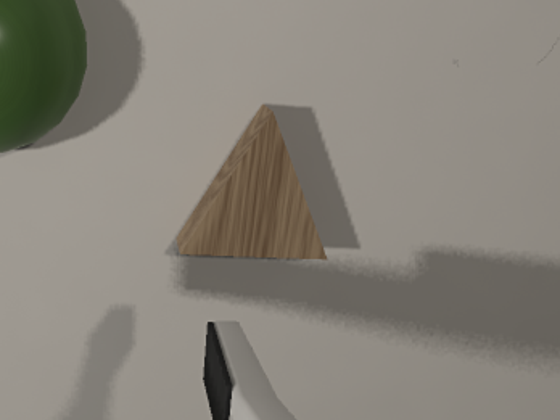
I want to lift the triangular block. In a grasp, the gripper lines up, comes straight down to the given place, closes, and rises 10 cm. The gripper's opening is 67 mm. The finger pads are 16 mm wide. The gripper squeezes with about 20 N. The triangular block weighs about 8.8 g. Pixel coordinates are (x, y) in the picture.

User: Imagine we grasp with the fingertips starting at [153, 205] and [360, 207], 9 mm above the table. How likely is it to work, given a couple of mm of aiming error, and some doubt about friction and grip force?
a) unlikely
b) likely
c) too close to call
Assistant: c
